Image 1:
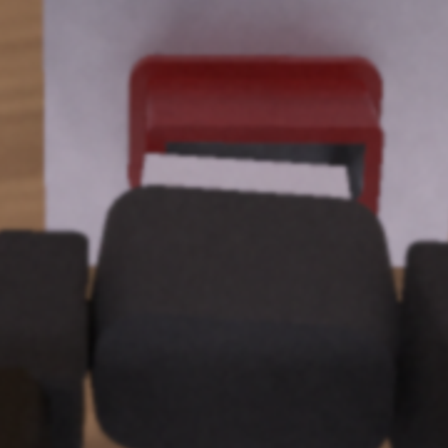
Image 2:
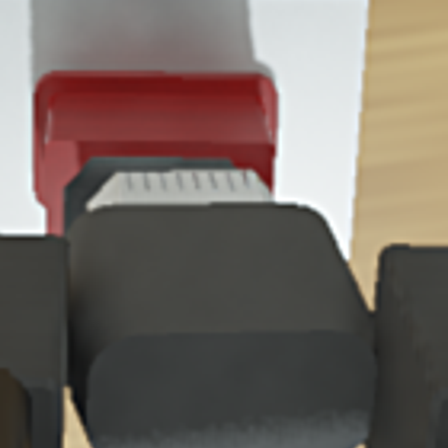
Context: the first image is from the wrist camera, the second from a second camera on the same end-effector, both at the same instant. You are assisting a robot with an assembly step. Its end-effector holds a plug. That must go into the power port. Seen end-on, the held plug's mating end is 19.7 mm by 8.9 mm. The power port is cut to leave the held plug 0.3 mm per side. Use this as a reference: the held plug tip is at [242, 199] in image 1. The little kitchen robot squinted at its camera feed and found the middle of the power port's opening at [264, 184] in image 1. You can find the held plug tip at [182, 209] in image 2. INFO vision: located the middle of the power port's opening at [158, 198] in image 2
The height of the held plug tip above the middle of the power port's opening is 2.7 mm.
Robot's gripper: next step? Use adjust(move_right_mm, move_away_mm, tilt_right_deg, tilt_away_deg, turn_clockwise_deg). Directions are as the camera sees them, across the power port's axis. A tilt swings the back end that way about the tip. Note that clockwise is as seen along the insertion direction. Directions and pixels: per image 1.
adjust(2.4, 0.3, 4, 1, -1)

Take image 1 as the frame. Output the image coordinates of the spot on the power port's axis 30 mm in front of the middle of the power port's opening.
[299, 369]

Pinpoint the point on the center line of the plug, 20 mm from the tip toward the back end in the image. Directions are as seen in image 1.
[242, 315]

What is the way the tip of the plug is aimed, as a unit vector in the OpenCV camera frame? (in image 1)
[0.07, -0.30, 0.95]

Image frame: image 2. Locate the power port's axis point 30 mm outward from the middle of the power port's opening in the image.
[170, 380]

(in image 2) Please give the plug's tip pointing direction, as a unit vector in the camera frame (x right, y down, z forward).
[-0.09, -0.31, 0.95]

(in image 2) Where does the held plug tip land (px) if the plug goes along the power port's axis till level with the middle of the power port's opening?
[181, 196]

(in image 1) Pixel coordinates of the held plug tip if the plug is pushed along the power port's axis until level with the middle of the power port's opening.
[240, 186]
